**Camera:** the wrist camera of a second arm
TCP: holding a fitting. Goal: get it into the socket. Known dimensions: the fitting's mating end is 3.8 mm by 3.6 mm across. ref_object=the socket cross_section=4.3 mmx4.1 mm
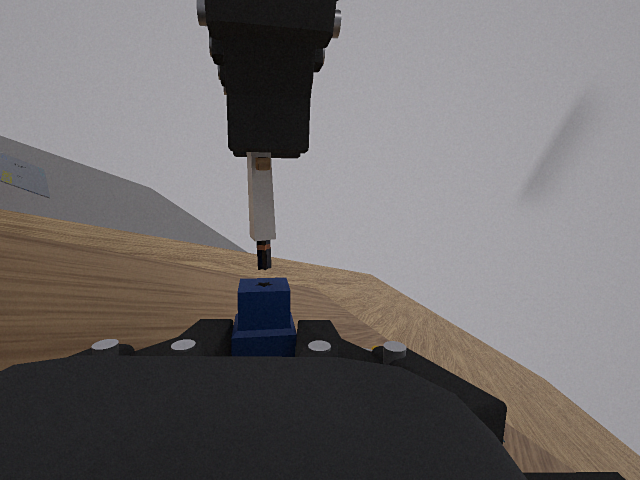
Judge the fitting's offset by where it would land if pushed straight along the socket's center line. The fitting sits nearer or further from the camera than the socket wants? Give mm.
Further, 5.0 mm.

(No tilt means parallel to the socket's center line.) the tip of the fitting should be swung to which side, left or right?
left

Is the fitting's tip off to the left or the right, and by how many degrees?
The right, 2°

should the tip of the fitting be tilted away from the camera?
no

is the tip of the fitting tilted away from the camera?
yes

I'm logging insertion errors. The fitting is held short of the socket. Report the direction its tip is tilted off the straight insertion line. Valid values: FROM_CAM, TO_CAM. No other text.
FROM_CAM
